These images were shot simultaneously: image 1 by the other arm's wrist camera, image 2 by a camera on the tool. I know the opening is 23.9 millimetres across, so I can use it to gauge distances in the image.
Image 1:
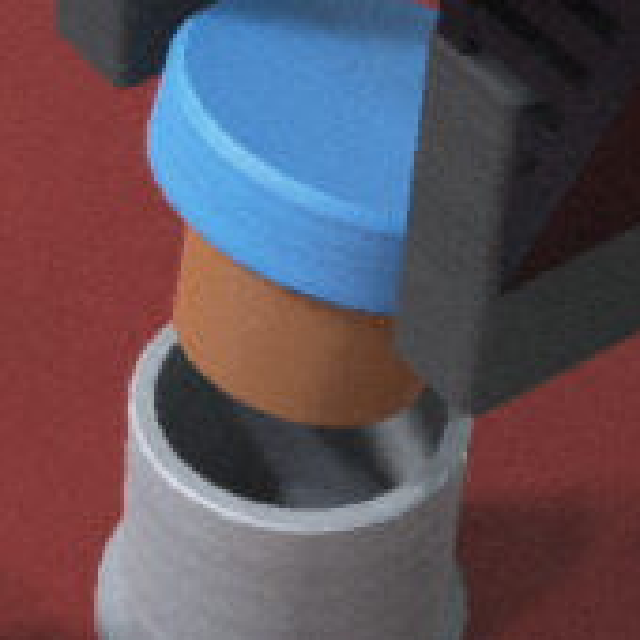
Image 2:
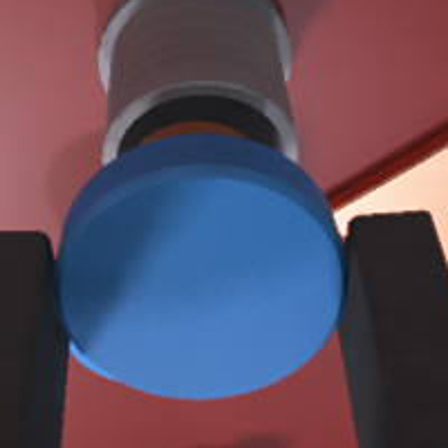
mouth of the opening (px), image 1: (300, 401)
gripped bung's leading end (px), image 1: (299, 342)
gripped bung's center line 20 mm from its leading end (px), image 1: (368, 139)
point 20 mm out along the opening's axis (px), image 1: (318, 220)
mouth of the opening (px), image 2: (201, 162)
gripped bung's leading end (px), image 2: (195, 191)
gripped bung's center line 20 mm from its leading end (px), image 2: (201, 279)
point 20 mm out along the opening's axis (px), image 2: (207, 271)
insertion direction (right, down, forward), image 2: [-0.02, -0.62, 0.78]
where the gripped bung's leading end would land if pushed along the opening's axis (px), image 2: (194, 162)
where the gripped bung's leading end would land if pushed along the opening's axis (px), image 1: (294, 394)
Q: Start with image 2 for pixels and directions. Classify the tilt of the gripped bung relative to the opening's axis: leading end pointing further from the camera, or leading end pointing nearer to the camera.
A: further
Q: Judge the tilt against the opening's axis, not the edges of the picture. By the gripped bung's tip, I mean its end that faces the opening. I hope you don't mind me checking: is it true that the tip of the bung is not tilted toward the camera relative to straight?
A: Yes
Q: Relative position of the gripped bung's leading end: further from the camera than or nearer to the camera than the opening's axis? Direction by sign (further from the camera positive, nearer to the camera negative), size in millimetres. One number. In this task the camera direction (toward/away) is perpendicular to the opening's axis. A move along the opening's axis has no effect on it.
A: -0.1
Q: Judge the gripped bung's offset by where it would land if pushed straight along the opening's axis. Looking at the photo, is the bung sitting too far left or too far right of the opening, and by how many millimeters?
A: Too far left, 0.9 mm
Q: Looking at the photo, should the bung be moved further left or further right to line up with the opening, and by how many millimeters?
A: Further right, 0.9 mm
